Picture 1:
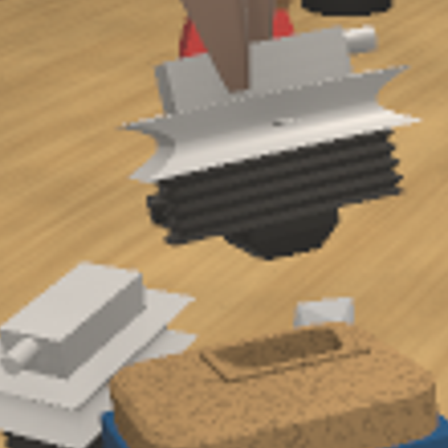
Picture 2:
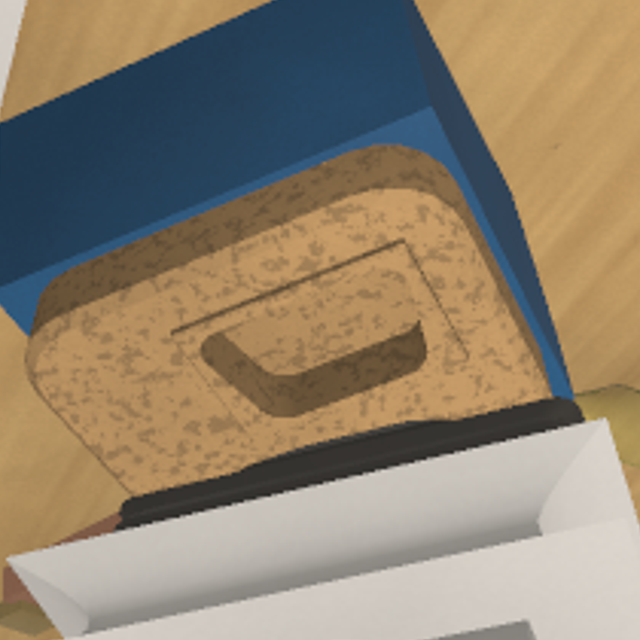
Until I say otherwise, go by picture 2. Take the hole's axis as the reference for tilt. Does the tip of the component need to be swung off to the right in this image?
No.
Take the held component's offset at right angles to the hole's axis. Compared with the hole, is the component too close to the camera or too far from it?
Too close
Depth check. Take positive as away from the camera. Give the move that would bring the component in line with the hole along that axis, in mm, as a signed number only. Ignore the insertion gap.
+1.8
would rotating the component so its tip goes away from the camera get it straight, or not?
no
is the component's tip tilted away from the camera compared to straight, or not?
yes
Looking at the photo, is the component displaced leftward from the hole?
No
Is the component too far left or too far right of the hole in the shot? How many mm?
Right, 4.5 mm
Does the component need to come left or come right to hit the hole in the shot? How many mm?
Left, 4.5 mm
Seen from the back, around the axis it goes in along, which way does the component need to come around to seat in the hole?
Counterclockwise
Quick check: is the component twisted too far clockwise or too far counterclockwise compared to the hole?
clockwise
